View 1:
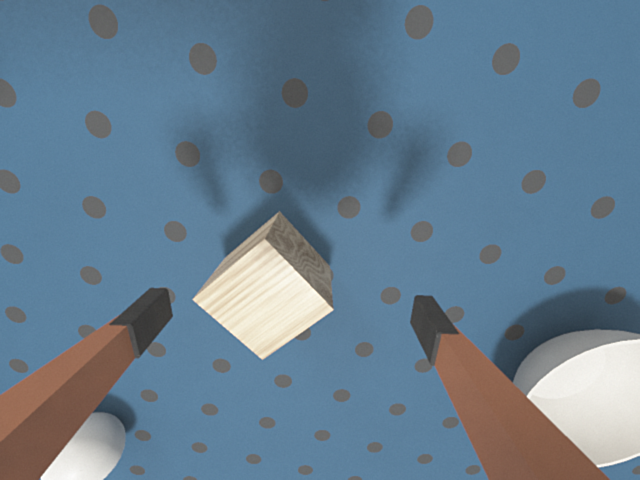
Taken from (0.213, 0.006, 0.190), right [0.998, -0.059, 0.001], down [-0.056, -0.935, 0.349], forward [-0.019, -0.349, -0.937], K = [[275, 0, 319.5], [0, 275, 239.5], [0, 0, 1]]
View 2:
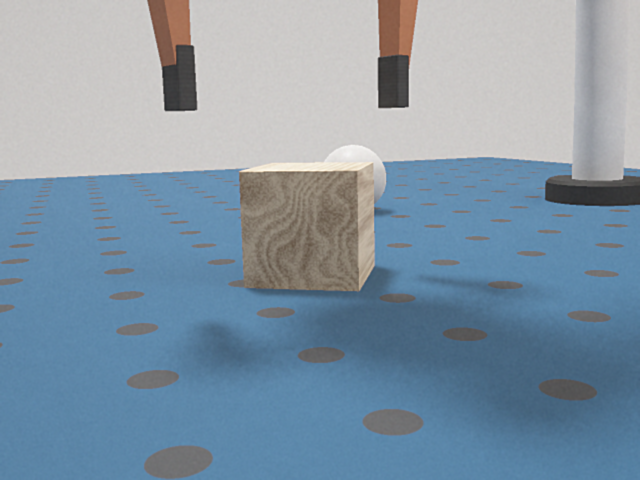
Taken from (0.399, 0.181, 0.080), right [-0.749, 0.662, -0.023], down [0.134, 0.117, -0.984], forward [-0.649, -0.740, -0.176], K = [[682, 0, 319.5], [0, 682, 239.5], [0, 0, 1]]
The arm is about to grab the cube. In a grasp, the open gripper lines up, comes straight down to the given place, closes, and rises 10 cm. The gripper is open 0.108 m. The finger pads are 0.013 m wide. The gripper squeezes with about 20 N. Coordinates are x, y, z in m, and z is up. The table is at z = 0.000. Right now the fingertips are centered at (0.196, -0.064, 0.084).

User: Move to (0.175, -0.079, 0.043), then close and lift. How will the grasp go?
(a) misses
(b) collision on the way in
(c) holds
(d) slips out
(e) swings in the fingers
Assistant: c

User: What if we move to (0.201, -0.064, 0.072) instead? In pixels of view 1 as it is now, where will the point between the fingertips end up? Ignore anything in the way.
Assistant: (304, 290)

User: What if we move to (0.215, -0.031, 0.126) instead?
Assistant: (335, 286)
